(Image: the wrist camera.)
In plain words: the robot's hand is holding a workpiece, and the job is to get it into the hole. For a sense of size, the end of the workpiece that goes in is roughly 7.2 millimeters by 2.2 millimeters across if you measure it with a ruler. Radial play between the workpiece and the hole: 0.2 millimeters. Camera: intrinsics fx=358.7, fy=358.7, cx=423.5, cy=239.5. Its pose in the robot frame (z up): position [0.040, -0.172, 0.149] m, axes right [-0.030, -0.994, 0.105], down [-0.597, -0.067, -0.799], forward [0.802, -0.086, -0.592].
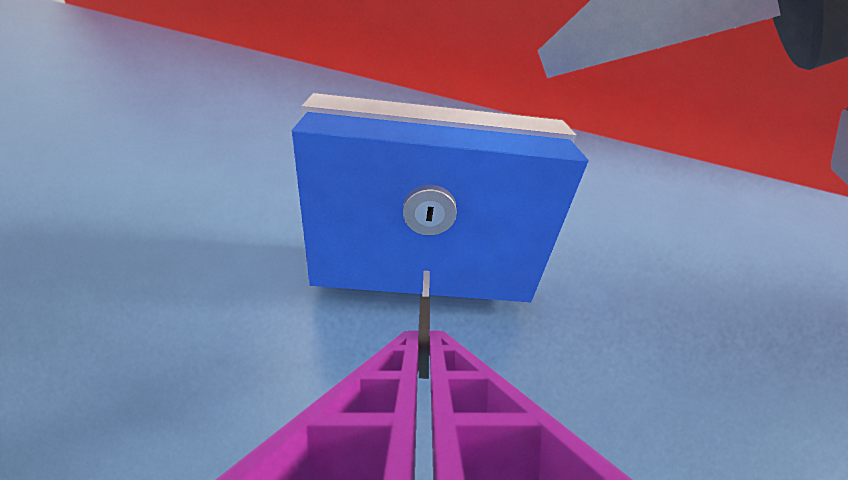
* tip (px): (426, 272)
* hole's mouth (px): (429, 214)
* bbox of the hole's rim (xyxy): [425, 206, 433, 221]
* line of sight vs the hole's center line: 32 degrees
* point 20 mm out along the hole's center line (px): (430, 241)
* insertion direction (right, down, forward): [0.00, -0.59, 0.80]
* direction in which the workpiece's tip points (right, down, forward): [0.03, -0.59, 0.81]
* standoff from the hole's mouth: 27 mm
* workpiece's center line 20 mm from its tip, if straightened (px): (427, 310)
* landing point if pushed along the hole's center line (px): (426, 233)
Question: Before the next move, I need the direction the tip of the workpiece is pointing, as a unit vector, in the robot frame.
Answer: [1.00, -0.06, 0.00]
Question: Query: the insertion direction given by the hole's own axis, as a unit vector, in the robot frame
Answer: [1.00, -0.03, 0.00]
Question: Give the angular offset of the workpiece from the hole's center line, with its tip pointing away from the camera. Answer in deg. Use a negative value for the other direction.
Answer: 0
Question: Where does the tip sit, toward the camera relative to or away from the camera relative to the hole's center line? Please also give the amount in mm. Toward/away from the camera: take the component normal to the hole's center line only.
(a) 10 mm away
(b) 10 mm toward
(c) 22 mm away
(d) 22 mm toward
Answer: a
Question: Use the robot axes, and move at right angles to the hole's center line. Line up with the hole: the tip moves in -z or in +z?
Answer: +z
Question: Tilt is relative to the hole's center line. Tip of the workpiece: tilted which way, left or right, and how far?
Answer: 2° to the right
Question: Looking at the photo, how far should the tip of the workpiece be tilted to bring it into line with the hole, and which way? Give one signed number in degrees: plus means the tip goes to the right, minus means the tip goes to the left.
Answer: -2°
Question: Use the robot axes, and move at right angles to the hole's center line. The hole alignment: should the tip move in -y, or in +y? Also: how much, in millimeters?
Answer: 0 mm
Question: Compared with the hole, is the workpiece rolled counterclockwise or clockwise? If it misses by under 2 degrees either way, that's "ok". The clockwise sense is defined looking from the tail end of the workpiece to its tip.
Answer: counterclockwise
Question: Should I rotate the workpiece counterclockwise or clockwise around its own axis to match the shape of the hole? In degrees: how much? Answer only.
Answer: 6 degrees clockwise
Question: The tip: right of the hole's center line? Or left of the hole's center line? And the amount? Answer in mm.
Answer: 2 mm left
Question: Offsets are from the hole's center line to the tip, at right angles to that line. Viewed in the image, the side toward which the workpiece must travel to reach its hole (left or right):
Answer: Right
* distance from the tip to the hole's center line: 10 mm
